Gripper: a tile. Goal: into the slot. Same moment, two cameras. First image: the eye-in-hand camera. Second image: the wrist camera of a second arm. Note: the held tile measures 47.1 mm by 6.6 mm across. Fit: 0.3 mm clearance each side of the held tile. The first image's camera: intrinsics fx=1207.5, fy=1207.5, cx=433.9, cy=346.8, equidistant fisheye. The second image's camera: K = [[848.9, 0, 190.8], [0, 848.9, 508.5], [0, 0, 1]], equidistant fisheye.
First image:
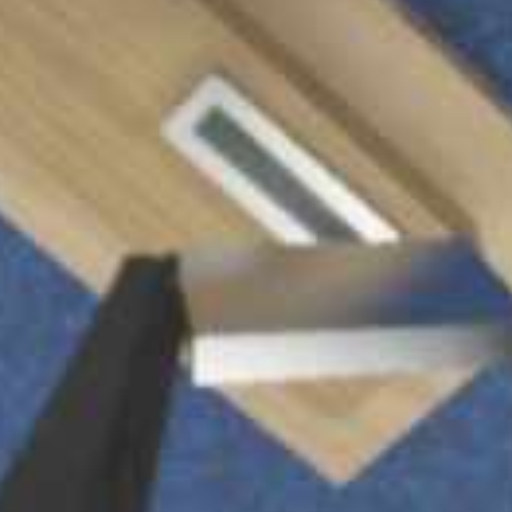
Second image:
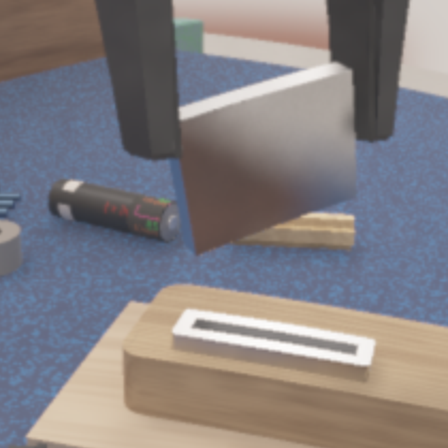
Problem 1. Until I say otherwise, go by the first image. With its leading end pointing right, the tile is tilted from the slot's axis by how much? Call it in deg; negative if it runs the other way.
-13

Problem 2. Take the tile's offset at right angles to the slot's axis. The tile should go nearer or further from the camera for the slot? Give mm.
Further, 6.2 mm.

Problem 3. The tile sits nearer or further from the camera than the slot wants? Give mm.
Nearer, 6.2 mm.

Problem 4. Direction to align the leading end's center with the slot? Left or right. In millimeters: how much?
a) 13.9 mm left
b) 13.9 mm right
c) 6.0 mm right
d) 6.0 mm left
d

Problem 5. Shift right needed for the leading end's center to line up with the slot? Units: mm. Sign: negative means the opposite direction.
-6.0

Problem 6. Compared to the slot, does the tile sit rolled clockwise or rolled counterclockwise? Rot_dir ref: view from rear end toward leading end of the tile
counterclockwise

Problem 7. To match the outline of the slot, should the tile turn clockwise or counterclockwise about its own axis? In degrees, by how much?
clockwise, 41°

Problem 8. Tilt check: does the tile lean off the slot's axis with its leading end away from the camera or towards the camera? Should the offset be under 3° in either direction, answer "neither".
away

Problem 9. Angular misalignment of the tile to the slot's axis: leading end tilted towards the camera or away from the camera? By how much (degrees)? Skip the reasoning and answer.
away, 8°
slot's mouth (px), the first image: (296, 199)
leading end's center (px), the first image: (321, 260)
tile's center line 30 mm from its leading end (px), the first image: (362, 332)
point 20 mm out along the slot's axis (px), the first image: (288, 243)
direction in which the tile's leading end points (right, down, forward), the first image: [-0.27, -0.39, 0.88]
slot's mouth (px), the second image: (274, 335)
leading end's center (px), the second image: (273, 219)
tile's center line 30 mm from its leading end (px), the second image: (261, 114)
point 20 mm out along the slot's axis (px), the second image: (279, 271)
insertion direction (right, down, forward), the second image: [-0.02, 0.77, 0.64]
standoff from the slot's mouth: 38.0 mm
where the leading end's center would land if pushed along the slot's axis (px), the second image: (263, 348)
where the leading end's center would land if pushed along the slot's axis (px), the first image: (333, 174)

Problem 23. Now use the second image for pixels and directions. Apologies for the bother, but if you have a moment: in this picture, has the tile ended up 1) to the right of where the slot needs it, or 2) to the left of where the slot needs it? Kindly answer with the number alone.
2
